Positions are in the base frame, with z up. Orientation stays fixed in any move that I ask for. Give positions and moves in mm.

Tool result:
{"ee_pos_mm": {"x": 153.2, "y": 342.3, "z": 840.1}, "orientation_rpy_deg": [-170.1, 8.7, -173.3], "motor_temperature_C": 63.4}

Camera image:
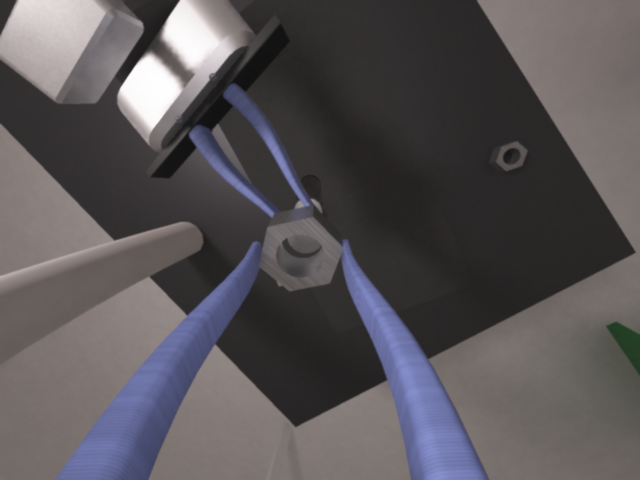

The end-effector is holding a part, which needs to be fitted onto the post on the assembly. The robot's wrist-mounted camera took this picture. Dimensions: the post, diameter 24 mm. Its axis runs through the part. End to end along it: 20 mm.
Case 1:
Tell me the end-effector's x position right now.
153.2
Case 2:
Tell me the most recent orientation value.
[-170.1, 8.7, -173.3]
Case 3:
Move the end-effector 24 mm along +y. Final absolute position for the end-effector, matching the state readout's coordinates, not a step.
{"x": 153.2, "y": 366.3, "z": 840.1}
